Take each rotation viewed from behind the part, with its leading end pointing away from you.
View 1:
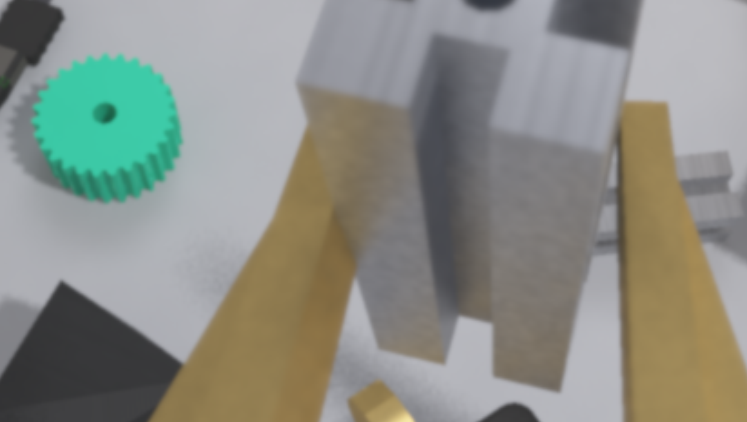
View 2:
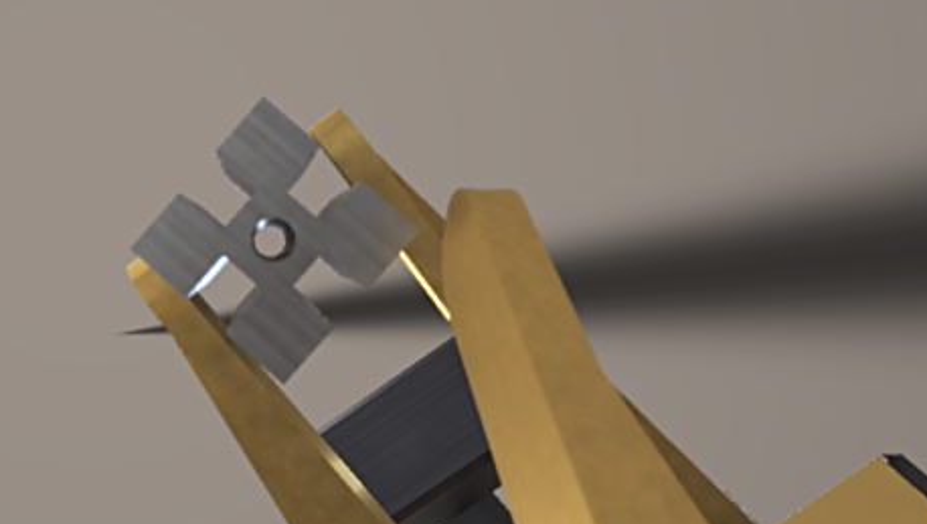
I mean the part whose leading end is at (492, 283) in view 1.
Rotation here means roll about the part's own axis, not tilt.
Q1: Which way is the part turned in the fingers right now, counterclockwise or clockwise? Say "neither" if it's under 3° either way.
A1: clockwise
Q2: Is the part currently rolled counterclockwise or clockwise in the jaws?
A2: clockwise
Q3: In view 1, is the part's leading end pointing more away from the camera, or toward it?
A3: away
